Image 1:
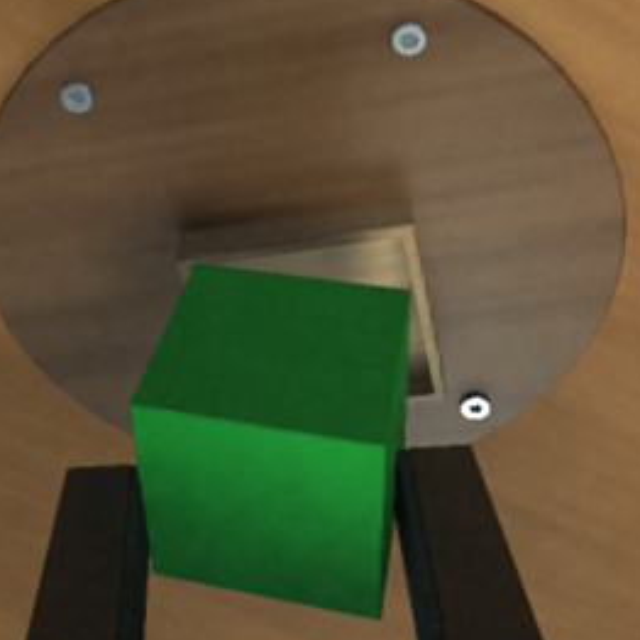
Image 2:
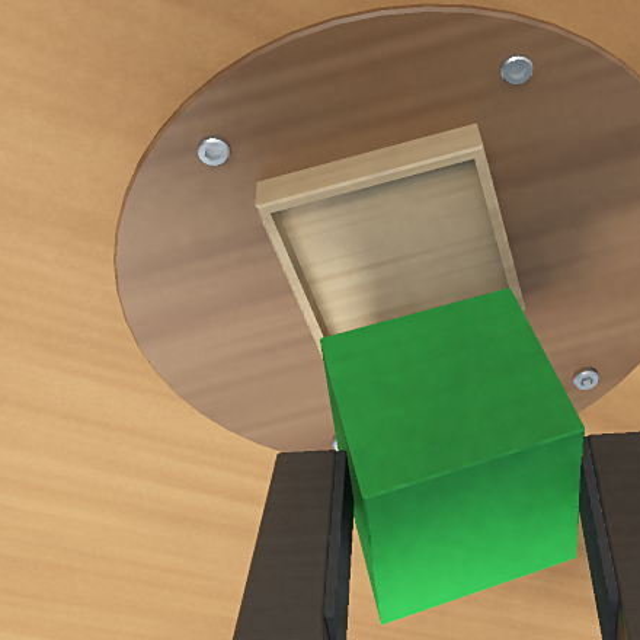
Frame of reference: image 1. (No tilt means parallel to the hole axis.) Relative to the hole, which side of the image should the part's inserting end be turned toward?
Left

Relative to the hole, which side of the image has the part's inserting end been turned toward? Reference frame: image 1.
Right

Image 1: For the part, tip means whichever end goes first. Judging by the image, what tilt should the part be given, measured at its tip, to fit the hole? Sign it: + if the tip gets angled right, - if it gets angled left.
-11°

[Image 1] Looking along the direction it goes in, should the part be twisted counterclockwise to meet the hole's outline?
Yes.

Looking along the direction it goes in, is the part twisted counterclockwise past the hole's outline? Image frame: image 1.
No.

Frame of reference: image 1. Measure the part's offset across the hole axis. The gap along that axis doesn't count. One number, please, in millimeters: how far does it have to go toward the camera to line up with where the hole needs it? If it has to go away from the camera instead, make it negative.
-9.5 mm

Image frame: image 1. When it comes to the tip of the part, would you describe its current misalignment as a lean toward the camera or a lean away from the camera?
Away

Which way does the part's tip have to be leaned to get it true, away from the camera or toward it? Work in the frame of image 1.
Toward

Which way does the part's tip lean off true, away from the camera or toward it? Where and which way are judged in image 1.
Away

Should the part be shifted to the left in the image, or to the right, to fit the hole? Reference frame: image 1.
It should be shifted to the right.

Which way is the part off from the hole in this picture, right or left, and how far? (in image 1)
Left, 1.8 mm
